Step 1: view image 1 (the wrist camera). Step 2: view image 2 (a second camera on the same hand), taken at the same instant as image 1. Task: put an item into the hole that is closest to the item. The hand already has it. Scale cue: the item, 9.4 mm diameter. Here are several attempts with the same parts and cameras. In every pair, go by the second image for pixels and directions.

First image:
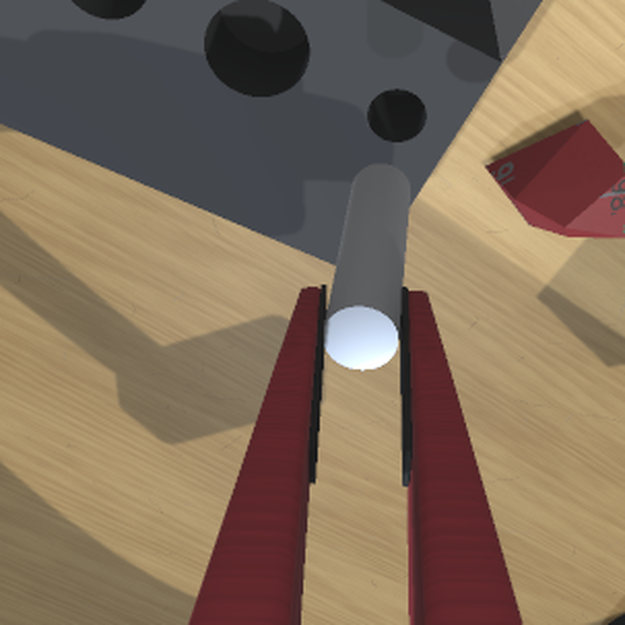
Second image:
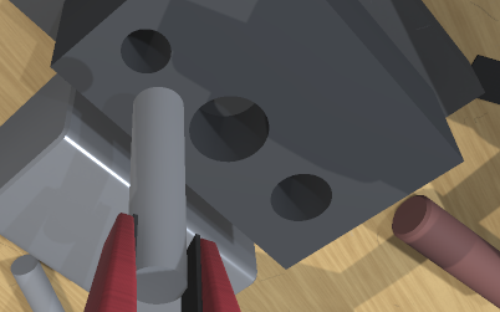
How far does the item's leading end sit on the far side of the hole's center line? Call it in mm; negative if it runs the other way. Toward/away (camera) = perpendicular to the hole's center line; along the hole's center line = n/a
-1.0
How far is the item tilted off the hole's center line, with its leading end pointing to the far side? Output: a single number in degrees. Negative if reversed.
-7
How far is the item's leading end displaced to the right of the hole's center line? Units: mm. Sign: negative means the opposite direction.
2.8
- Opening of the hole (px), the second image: (146,51)
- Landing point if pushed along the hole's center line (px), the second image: (159,48)

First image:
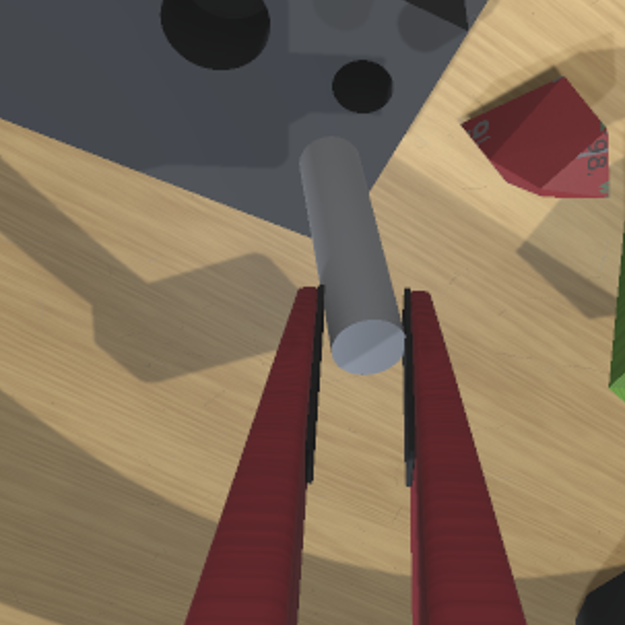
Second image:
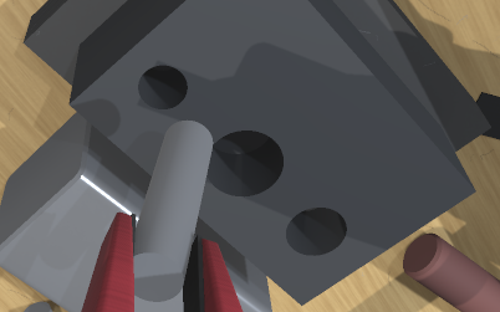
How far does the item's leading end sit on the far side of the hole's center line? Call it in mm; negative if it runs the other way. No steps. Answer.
0.8
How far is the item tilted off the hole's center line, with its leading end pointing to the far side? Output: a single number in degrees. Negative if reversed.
2
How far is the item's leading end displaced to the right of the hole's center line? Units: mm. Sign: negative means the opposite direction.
4.8
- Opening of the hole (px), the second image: (162,87)
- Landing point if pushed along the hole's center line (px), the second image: (185,90)

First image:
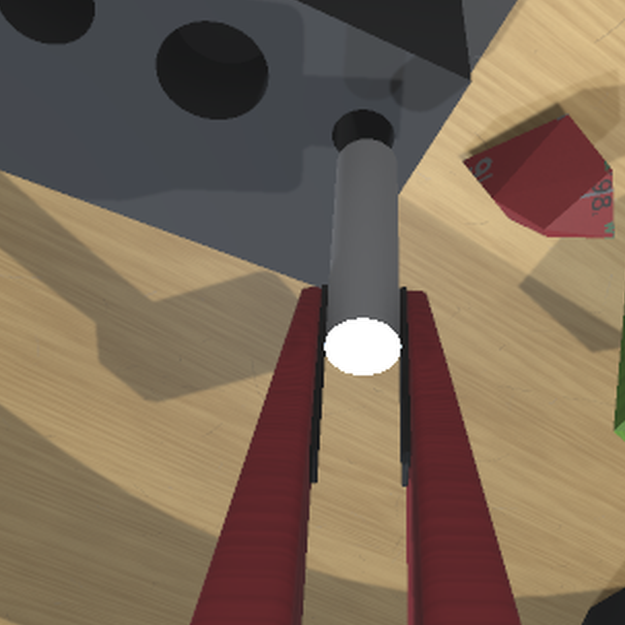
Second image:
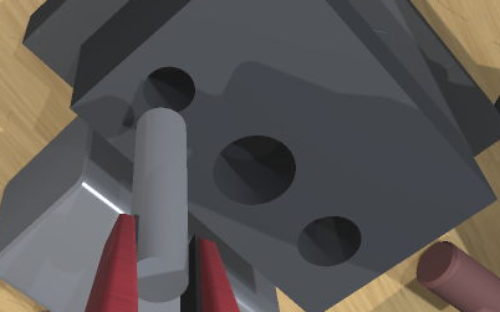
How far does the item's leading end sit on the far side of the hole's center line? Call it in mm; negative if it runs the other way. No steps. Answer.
2.0
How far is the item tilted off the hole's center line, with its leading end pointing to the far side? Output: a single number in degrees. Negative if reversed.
-3
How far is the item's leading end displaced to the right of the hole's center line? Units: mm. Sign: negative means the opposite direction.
-1.6
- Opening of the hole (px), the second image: (169,90)
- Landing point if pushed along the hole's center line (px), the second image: (161,99)
